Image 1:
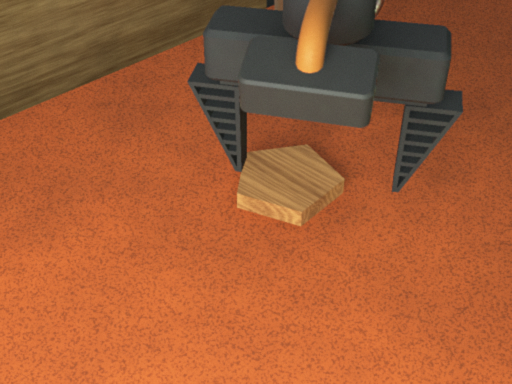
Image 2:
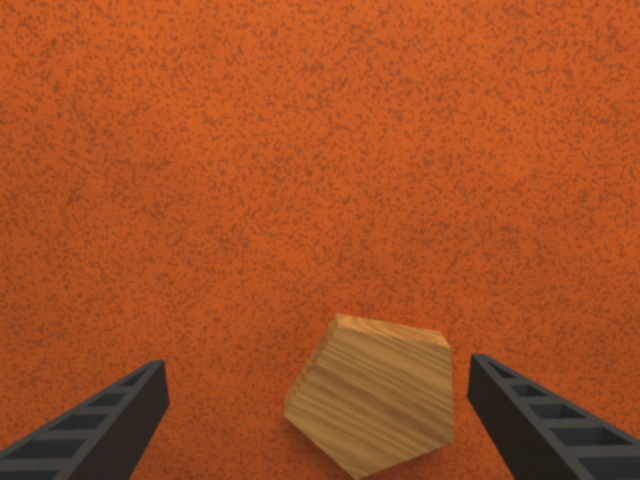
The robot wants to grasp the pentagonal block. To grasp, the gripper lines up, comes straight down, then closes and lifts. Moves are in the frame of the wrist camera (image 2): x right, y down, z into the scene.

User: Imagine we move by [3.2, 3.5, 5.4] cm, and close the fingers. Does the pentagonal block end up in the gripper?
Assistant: Yes

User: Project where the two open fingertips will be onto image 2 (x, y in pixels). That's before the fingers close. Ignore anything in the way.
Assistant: [278, 407] and [485, 403]

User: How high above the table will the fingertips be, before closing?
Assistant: 0.7 cm
